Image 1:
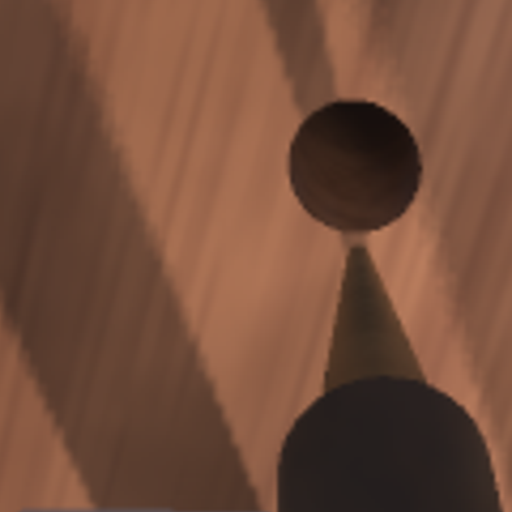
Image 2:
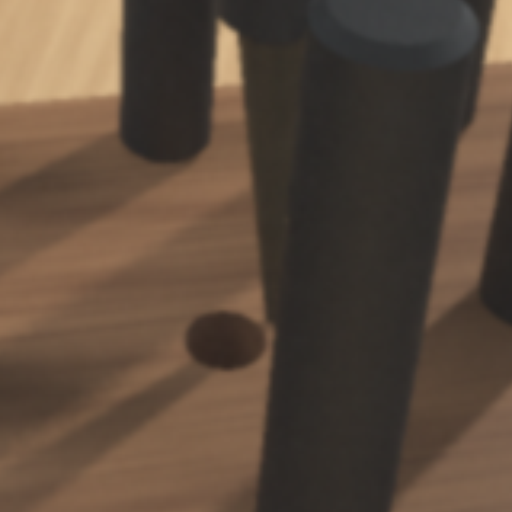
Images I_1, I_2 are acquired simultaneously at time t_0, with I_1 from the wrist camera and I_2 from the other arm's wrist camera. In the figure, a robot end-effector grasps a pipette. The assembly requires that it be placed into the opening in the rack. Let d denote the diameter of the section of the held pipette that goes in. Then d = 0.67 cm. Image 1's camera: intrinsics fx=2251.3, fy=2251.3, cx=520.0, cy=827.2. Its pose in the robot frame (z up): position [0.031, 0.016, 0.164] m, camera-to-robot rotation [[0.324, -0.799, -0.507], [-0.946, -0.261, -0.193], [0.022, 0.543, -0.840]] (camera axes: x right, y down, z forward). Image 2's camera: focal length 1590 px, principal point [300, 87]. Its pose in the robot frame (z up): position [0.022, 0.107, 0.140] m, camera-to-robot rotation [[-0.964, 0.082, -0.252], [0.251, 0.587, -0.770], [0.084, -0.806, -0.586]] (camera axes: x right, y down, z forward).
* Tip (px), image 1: [358, 256]
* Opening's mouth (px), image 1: [354, 167]
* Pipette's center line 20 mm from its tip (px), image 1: [373, 381]
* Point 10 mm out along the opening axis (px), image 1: [346, 225]
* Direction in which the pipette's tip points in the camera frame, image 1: [-0.10, -0.52, 0.85]
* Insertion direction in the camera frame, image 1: [-0.02, -0.54, 0.84]
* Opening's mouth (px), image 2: [225, 340]
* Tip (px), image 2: [272, 319]
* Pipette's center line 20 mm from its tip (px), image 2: [275, 137]
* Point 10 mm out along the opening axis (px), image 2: [232, 256]
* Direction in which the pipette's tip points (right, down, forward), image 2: [-0.02, 0.84, 0.55]
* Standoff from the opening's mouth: 0.2 mm
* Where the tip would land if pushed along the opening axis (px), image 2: [272, 320]
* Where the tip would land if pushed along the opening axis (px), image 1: [358, 255]
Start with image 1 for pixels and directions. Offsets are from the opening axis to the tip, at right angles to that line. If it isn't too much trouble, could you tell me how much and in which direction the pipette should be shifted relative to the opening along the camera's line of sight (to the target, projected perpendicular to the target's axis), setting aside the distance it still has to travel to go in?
4.9 mm toward the camera
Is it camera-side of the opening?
No.
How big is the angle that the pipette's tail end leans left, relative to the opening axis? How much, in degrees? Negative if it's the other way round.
-4
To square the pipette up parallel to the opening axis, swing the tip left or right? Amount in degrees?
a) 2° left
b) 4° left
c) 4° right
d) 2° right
c
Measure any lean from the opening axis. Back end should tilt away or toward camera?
away
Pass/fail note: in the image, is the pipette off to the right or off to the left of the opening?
Off to the right
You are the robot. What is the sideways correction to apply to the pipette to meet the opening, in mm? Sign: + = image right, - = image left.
-0.8 mm
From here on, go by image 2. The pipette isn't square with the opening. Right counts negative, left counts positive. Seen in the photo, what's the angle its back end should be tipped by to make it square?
-4°
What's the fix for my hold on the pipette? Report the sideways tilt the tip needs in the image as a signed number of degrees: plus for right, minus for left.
-4°
